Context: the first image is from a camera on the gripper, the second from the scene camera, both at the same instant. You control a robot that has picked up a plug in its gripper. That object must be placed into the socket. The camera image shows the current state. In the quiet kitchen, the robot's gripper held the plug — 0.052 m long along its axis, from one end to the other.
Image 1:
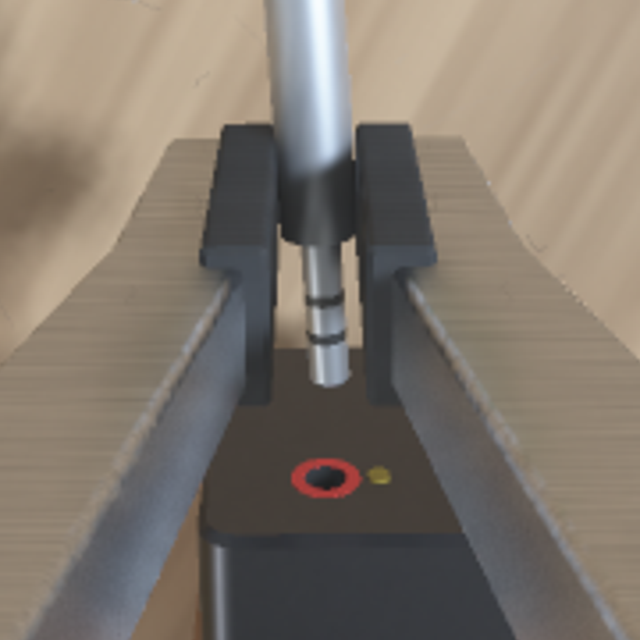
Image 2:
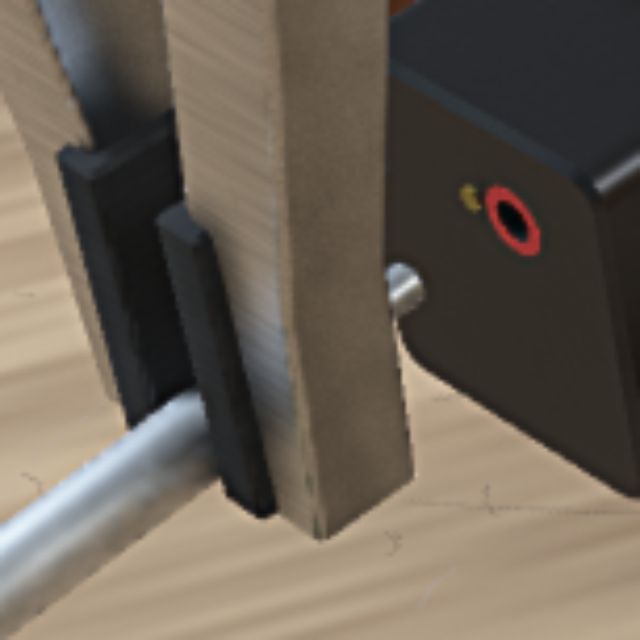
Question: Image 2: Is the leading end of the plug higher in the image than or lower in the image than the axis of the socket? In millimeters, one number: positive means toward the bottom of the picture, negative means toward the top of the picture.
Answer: -0.6
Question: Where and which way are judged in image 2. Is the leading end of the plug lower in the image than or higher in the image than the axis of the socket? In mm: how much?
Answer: higher, 0.6 mm
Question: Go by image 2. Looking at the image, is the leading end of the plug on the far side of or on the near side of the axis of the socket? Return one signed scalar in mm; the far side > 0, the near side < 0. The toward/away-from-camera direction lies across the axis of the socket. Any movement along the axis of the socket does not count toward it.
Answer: 0.1
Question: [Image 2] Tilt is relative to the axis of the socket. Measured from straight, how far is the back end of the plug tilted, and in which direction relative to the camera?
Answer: 2°, toward the camera
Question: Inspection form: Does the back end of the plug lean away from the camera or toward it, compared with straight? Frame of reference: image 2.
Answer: The back end leans 2° toward the camera.
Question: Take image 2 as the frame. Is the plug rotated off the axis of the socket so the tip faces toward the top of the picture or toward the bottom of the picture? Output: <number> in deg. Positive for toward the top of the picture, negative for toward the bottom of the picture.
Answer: 2
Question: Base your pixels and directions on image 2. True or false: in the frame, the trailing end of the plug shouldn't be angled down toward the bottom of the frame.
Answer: True
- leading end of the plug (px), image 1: (329, 380)
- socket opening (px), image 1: (325, 478)
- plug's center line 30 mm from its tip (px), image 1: (307, 52)
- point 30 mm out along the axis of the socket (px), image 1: (322, 161)
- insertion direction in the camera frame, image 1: [0.02, 0.98, 0.22]
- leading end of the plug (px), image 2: (413, 279)
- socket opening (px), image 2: (513, 221)
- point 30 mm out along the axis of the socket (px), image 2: (208, 425)
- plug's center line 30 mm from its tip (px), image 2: (111, 502)
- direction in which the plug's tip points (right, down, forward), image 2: [0.62, -0.51, 0.59]
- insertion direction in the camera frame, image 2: [0.66, -0.48, 0.57]
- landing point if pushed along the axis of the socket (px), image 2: (508, 215)
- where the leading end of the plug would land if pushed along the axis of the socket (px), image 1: (331, 480)
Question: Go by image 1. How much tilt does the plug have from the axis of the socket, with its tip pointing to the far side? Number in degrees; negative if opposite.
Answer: -1
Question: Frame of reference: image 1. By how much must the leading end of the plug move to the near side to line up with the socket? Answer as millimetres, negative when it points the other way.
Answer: -0.3
